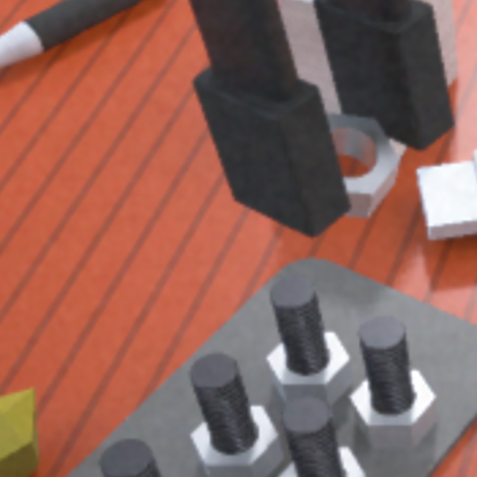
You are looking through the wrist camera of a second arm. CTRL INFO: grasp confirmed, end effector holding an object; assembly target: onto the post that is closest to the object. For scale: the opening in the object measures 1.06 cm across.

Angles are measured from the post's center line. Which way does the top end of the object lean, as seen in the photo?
Right
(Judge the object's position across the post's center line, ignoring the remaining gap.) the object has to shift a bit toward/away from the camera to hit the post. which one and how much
away, 1.9 mm
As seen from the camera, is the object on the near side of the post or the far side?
near
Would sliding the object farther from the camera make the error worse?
No
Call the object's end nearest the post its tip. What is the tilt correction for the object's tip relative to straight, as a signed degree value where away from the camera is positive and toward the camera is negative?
-18.0°
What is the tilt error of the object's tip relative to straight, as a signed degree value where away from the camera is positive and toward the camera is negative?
+18.0°
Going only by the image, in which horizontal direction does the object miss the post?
Leftward
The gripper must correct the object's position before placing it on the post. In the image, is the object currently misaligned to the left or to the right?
To the left
